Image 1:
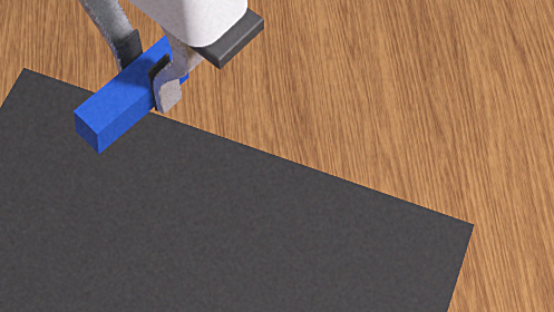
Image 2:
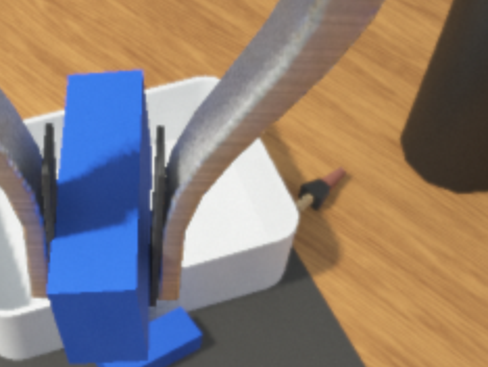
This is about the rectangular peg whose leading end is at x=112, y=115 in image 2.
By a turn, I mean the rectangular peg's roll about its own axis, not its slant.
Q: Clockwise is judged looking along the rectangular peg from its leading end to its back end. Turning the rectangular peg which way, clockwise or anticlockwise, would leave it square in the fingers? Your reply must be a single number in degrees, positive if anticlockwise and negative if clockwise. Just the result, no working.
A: 7.8
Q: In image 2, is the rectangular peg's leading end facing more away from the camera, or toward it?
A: away
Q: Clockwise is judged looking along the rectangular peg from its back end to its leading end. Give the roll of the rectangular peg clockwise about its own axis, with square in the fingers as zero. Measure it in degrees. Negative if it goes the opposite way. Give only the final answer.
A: -7.8
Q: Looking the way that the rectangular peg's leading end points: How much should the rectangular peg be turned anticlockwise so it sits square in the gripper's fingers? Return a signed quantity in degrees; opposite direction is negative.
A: -7.8
